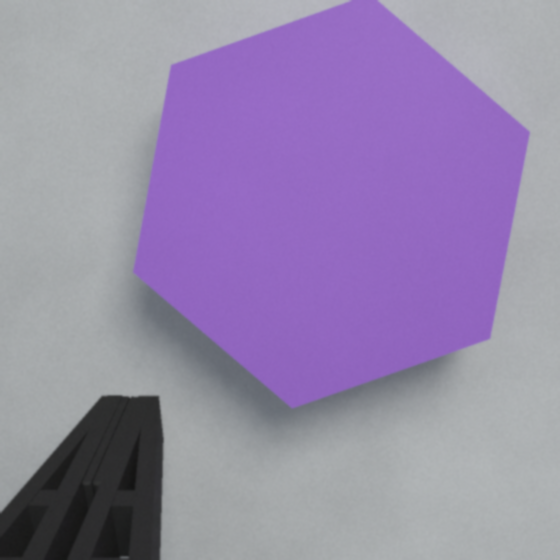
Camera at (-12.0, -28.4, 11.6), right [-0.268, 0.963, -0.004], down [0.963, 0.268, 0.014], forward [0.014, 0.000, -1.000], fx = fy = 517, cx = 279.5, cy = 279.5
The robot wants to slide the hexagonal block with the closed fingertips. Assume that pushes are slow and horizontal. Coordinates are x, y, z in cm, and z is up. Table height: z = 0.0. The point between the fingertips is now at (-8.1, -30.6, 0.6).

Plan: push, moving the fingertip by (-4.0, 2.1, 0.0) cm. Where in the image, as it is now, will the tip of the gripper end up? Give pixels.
(278, 262)

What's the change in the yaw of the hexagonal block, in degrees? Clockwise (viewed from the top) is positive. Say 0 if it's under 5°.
0

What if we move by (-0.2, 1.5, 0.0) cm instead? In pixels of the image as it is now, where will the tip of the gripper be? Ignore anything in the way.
(202, 425)
